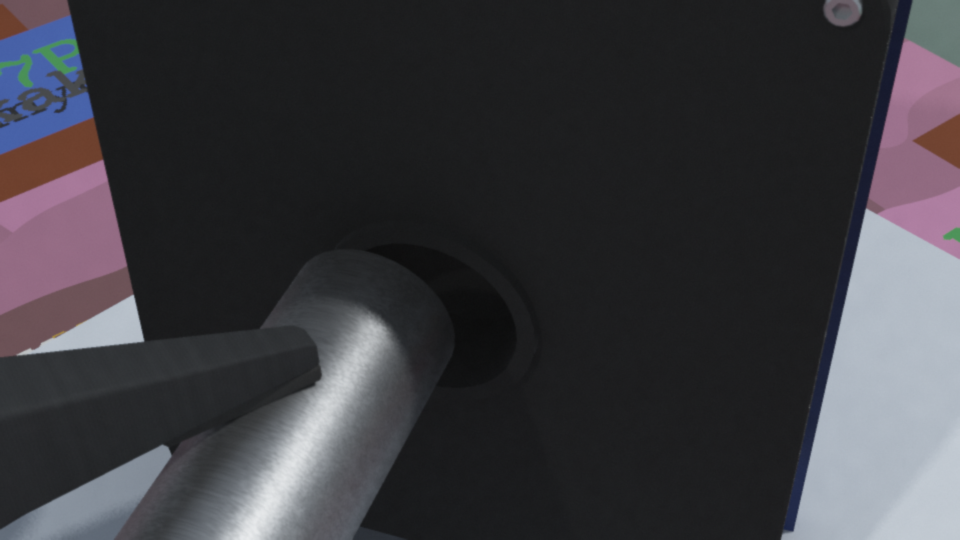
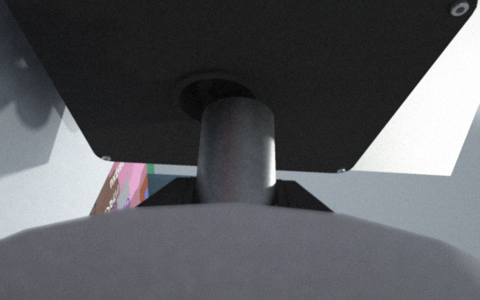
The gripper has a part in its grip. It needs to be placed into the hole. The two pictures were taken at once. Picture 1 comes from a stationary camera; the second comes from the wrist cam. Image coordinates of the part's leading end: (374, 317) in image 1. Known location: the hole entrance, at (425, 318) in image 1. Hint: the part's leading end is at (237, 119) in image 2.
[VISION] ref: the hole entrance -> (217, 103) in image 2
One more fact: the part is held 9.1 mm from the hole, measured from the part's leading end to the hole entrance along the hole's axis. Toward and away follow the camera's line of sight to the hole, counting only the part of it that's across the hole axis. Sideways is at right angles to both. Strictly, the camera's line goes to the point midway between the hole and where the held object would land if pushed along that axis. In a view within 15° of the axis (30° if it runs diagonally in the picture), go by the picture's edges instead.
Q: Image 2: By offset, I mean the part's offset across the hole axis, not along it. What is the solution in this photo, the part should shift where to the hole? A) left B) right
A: A
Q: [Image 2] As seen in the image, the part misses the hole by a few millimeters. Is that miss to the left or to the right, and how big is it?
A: To the right, 7.3 mm
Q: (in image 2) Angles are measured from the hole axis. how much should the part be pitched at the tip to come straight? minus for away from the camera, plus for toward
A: +2°
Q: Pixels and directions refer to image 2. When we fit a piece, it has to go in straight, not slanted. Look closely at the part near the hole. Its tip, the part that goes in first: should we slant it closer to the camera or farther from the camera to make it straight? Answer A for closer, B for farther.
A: A
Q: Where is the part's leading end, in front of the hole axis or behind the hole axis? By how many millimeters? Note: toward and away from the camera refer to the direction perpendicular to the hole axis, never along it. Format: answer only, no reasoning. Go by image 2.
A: in front, 4.1 mm
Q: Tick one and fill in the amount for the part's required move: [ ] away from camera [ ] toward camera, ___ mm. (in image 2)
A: Away from camera, 4.1 mm
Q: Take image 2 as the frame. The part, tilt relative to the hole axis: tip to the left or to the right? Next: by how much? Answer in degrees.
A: 0 degrees
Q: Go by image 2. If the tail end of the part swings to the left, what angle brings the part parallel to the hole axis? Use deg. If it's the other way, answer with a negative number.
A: 0
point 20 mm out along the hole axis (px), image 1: (375, 413)
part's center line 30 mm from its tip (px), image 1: (278, 472)
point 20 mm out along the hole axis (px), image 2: (214, 152)
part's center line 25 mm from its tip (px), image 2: (235, 186)
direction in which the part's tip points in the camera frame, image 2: [0.02, -0.86, 0.51]
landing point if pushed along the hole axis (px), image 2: (238, 98)
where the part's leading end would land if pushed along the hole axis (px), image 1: (397, 276)
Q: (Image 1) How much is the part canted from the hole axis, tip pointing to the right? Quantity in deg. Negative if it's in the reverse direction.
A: 2
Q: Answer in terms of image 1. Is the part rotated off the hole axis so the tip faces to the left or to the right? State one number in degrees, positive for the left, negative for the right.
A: -2
